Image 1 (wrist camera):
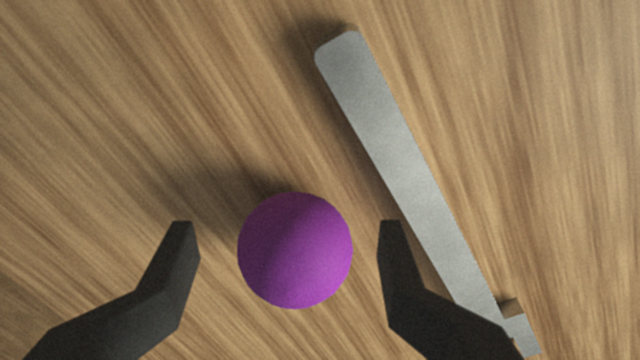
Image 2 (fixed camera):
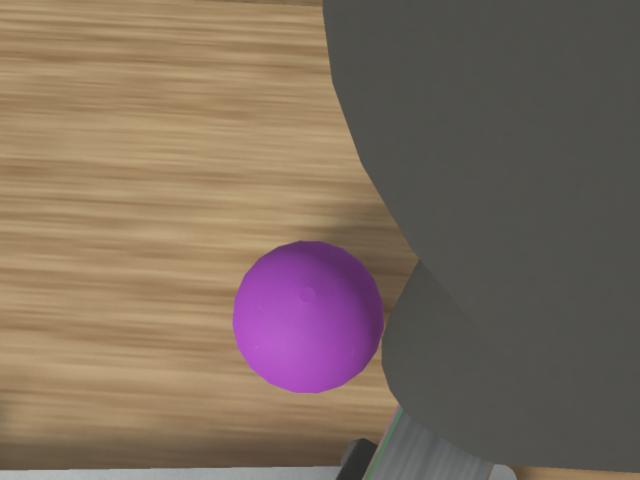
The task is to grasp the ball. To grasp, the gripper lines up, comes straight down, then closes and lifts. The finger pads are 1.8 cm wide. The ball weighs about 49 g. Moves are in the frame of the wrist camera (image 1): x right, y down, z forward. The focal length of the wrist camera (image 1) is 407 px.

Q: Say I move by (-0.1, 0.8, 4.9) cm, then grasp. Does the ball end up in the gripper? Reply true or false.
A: true

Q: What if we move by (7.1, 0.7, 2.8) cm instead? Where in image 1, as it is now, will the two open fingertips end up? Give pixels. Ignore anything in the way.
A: (392, 247) and (543, 246)

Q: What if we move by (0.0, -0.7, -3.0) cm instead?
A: (162, 232) and (394, 231)
